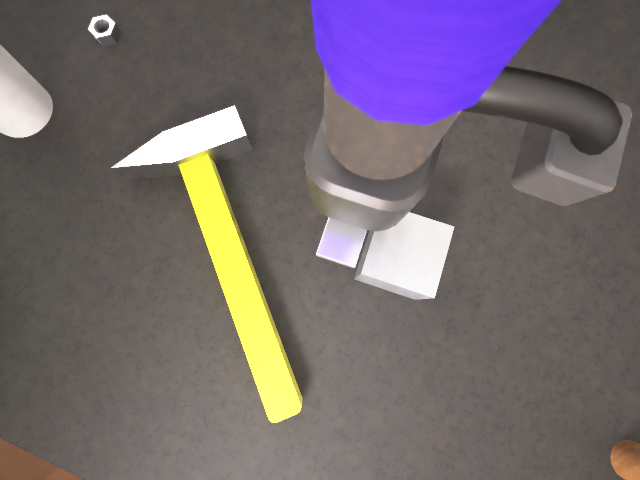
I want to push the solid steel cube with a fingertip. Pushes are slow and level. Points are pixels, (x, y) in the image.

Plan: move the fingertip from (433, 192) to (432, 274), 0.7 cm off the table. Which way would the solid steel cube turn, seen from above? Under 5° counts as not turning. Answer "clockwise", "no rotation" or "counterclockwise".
clockwise
